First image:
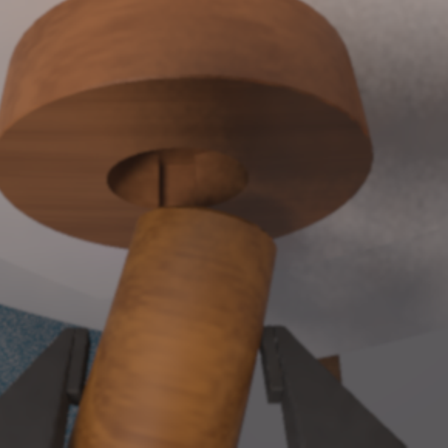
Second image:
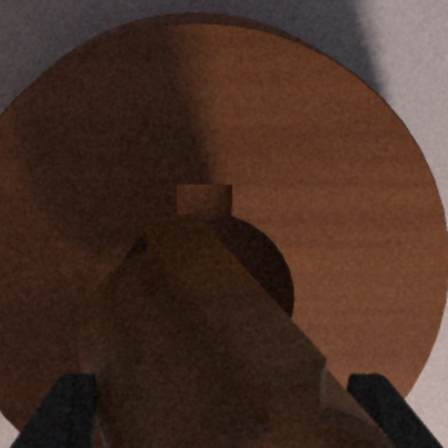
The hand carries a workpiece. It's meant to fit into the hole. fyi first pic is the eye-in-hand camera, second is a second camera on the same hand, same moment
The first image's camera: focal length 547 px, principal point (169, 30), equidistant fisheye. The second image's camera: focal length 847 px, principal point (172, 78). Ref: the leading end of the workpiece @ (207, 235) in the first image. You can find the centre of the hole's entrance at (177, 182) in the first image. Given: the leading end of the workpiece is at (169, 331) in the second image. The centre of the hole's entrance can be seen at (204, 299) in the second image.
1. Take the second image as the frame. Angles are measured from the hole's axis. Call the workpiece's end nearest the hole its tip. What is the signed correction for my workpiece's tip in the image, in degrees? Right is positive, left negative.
14°

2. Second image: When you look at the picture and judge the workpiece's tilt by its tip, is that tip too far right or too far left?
The tip is too far left.

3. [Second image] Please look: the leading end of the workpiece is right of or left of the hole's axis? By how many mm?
5.9 mm left

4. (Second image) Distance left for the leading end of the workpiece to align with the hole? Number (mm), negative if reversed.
-5.9

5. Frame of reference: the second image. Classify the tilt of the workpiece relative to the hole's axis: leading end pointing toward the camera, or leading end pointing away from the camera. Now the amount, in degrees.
2 deg toward
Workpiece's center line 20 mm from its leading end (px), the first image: (184, 327)
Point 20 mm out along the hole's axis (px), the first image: (179, 271)
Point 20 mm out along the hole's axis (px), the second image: (209, 354)
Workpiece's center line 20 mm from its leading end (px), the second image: (206, 397)
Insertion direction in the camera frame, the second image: [0.00, -0.14, 0.99]
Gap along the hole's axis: 12.3 mm
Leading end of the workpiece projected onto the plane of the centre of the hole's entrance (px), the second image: (169, 300)
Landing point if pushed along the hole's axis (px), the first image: (205, 182)

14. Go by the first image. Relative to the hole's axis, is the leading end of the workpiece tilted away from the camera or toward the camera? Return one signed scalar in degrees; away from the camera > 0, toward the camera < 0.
1
